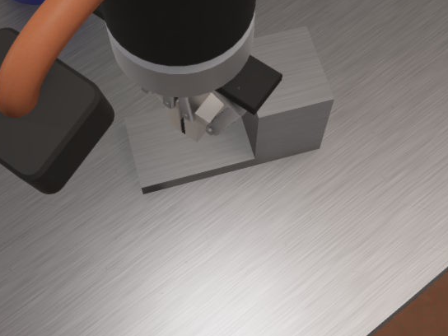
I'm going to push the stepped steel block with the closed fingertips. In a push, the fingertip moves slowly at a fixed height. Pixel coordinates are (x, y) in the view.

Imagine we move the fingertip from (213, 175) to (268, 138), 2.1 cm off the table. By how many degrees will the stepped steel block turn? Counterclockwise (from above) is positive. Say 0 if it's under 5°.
23

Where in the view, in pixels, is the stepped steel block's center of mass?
(258, 108)

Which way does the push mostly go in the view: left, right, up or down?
right
